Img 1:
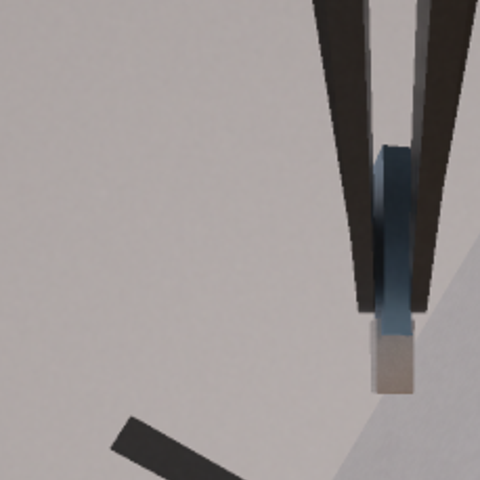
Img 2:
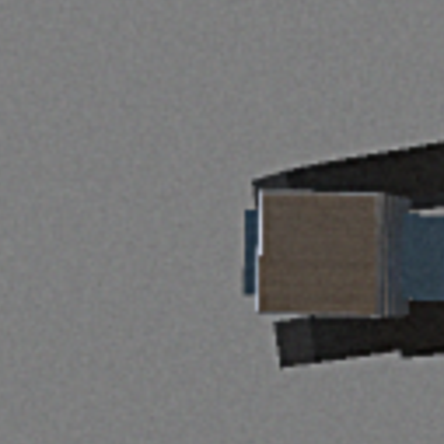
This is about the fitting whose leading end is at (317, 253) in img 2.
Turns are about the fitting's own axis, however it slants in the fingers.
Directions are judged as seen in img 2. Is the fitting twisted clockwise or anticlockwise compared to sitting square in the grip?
clockwise
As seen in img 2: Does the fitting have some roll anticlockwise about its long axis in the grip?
no
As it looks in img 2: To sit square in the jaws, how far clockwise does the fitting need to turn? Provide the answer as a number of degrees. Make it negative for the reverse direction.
-10
